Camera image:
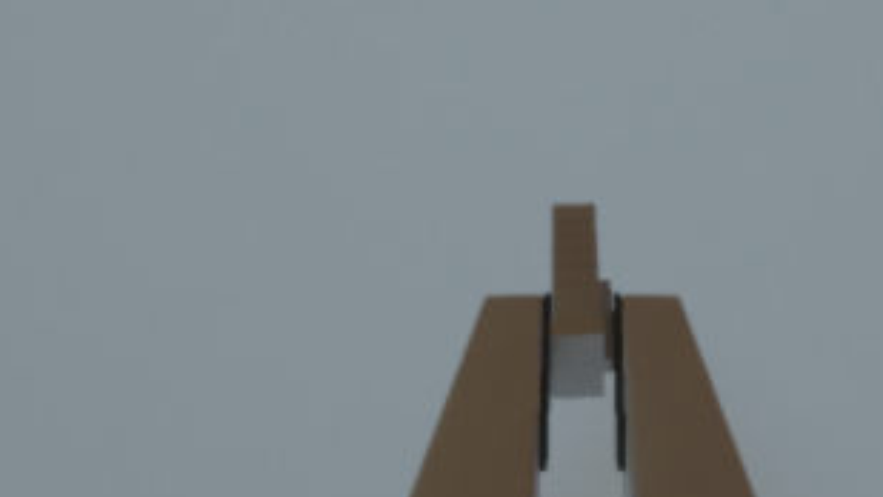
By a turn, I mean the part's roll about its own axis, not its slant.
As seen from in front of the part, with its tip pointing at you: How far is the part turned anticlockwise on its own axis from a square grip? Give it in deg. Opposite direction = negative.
0
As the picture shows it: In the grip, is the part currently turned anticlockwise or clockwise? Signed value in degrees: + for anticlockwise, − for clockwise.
0
